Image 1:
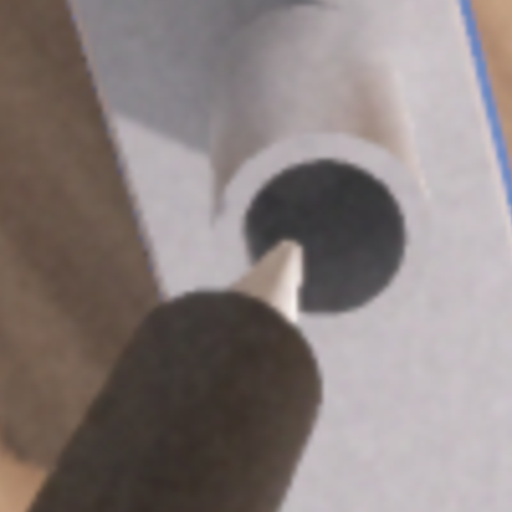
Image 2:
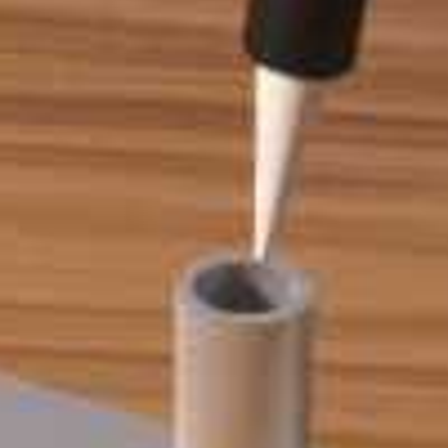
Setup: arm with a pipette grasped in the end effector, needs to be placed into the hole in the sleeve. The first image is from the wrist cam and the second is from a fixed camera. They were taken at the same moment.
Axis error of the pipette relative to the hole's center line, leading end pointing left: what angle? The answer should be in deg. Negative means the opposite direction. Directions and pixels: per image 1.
-12
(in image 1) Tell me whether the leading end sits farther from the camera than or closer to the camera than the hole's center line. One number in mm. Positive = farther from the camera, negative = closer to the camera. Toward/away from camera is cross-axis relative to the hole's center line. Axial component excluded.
-0.3
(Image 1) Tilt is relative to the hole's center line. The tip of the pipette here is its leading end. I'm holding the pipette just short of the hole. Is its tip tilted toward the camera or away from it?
Away from the camera.
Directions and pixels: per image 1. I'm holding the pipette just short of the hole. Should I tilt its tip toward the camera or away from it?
Toward the camera.
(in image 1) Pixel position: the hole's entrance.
x=323, y=238
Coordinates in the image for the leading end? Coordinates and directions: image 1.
x=288, y=251
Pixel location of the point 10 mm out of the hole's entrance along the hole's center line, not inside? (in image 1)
x=331, y=296
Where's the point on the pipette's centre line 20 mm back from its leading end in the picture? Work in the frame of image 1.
x=228, y=372
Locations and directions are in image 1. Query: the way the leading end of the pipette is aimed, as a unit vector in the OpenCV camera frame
[0.11, -0.45, 0.89]
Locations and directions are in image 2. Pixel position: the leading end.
x=262, y=257
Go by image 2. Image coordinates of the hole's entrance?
x=245, y=287
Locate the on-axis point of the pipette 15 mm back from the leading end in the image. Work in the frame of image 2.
x=286, y=118
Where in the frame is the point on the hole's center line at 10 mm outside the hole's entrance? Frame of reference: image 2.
x=247, y=199
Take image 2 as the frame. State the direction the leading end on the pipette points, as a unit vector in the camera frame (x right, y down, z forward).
[-0.22, 0.87, 0.44]
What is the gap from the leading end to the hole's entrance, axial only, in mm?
2.5
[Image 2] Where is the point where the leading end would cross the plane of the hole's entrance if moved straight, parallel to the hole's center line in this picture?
x=261, y=279
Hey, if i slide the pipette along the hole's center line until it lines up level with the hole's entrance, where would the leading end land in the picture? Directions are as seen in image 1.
x=287, y=237
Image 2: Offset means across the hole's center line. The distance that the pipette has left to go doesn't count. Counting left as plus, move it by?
1.6 mm
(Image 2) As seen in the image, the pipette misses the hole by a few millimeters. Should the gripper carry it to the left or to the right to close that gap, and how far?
To the left, 1.6 mm
